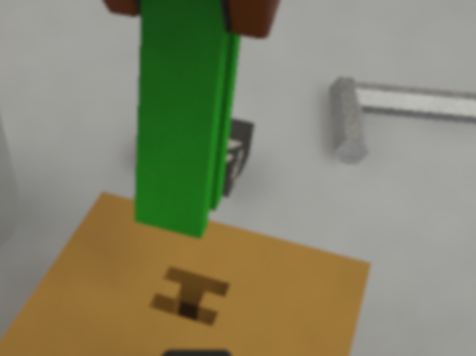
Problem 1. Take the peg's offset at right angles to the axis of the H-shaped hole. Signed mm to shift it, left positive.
-3.7 mm
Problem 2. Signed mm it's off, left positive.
3.7 mm
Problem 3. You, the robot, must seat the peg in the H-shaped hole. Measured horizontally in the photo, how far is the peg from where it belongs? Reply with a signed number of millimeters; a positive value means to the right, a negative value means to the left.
-3.7 mm
